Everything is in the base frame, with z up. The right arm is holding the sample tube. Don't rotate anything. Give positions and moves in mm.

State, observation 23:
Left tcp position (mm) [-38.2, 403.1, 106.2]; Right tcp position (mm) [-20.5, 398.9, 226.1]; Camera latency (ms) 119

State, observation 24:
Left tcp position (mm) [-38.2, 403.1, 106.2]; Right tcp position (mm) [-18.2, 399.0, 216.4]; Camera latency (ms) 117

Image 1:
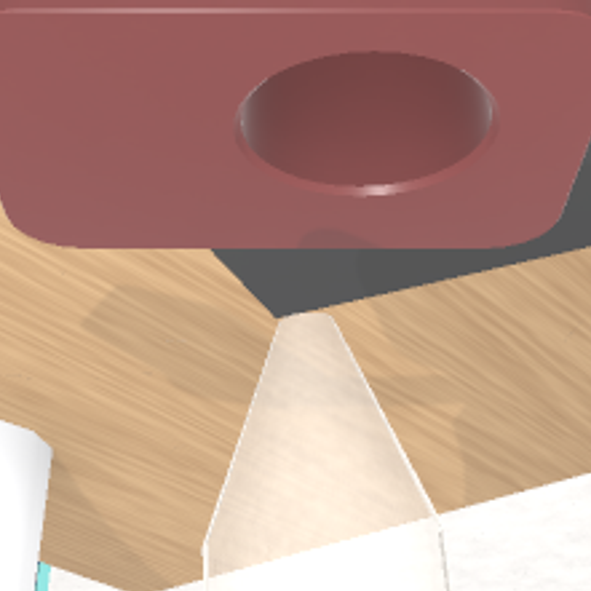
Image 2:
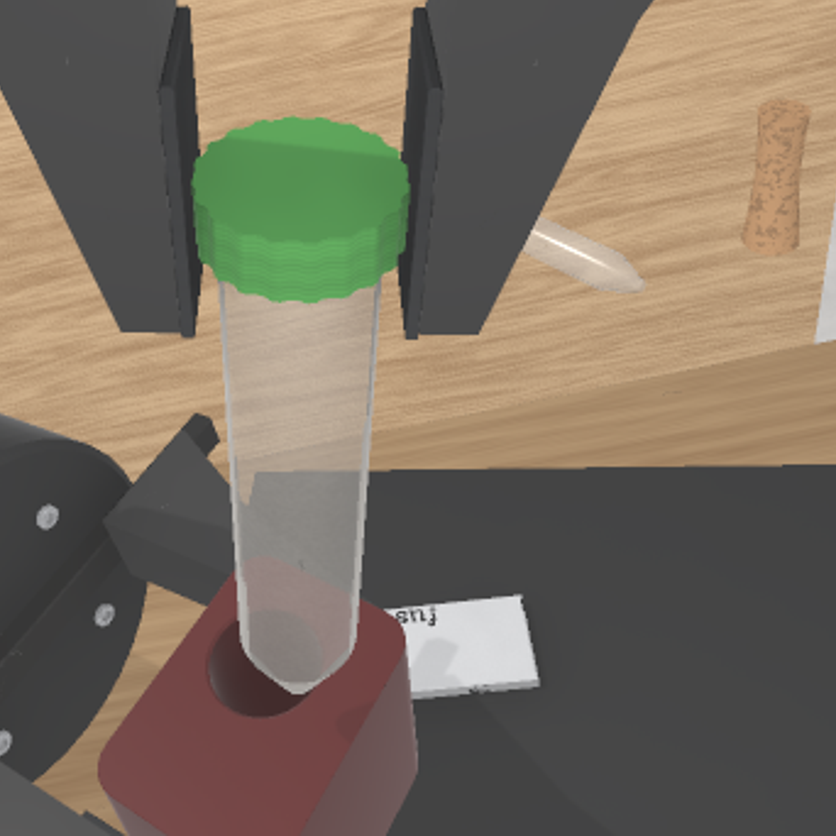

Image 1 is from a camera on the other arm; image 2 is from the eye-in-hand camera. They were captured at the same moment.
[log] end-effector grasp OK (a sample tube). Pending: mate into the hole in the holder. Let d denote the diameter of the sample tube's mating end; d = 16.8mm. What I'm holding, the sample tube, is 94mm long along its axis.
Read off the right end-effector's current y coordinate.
399.0 mm

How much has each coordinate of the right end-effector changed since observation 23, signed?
[2.3, 0.1, -9.7]
